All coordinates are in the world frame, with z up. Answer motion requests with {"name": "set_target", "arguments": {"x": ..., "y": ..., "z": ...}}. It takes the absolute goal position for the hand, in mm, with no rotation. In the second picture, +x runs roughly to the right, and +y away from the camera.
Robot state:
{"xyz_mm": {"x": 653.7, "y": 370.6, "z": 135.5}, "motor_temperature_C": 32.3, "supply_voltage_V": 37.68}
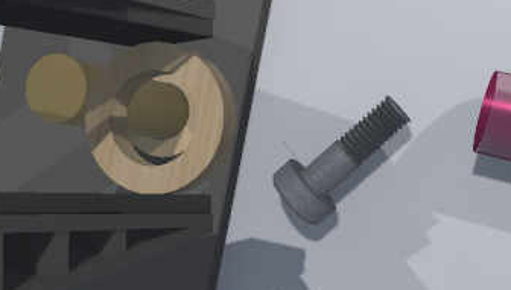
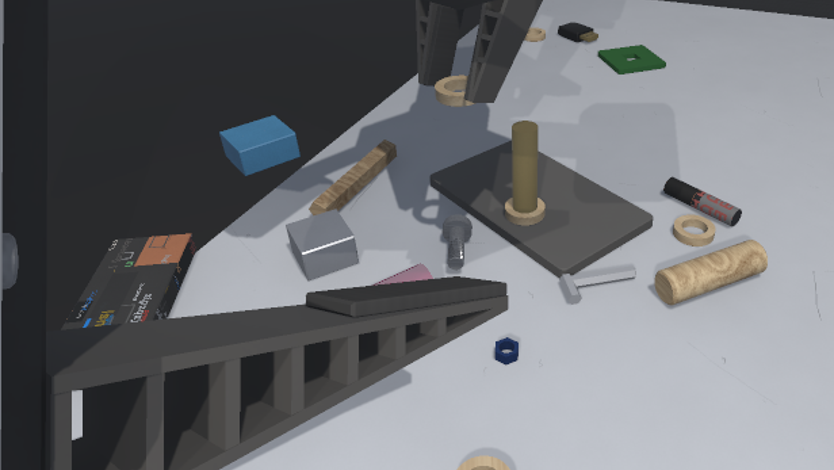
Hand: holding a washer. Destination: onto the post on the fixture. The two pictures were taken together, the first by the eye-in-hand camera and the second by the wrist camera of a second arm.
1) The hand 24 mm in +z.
{"name": "set_target", "arguments": {"x": 653.7, "y": 370.6, "z": 159.5}}
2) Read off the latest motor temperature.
32.3 C
